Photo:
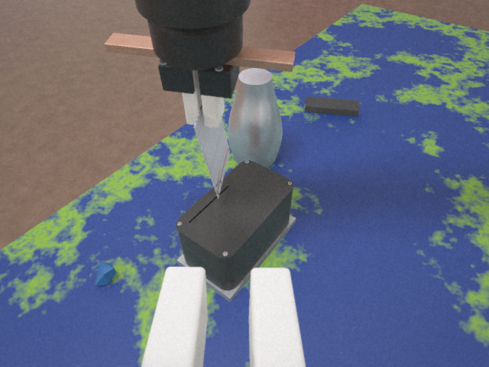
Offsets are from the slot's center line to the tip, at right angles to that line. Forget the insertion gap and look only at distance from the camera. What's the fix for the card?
Move it toward the camera.
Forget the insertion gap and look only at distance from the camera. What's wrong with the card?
Too far from the camera.
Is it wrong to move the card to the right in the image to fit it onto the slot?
Yes
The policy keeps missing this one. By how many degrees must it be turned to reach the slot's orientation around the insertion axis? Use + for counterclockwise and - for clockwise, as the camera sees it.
-27°
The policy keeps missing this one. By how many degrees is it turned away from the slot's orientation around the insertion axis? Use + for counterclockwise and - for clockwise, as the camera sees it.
27°
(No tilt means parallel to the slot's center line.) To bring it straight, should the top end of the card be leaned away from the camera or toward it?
Lean it 7 degrees away from the camera.
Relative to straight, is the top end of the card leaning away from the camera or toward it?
It leans 7 degrees toward the camera.
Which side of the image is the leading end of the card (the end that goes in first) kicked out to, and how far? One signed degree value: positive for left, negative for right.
-7°
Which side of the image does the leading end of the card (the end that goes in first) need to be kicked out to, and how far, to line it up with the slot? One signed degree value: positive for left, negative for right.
7°
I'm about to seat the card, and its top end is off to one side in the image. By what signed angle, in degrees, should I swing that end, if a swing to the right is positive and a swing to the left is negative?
7°
